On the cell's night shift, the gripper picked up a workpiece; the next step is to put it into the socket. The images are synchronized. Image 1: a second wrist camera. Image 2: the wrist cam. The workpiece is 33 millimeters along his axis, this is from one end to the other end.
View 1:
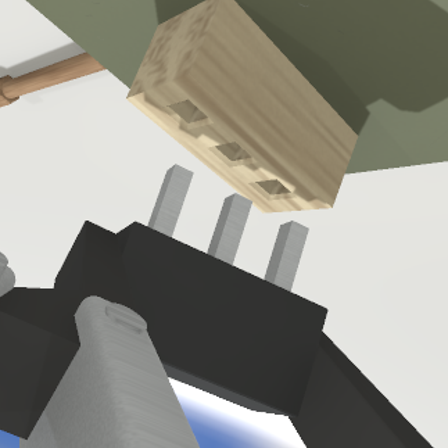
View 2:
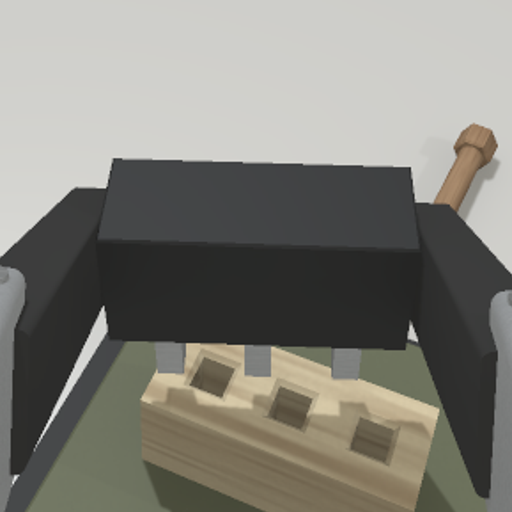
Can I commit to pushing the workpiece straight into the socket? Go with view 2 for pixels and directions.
No. Swing the workpiece's tail end 2° right and 2° away from the camera, pivoting on its leading end. Roll it 19° clockwise, as seen from its tail end. Shift the workpiece 5.1 mm right and 1.6 mm towards the camera. Then slide it straight in.
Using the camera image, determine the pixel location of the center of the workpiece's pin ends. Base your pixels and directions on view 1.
[238, 199]
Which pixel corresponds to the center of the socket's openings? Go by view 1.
[232, 155]
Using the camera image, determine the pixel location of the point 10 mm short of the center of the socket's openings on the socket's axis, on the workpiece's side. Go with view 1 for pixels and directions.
[212, 205]
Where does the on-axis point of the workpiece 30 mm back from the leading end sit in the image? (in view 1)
[187, 357]
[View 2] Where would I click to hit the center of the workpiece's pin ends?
[258, 364]
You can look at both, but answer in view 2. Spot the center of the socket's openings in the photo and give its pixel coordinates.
[290, 404]
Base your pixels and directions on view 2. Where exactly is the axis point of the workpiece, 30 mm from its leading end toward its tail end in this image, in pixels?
[259, 221]
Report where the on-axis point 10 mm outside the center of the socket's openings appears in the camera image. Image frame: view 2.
[296, 361]
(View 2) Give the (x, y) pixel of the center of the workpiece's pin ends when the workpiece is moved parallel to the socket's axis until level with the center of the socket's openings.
[256, 389]
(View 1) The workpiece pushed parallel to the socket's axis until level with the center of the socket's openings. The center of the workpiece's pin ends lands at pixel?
[249, 171]
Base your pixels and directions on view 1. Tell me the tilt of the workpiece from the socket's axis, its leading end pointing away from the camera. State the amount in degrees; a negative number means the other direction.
1
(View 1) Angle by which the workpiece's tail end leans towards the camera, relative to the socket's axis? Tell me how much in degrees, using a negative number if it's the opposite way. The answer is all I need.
1
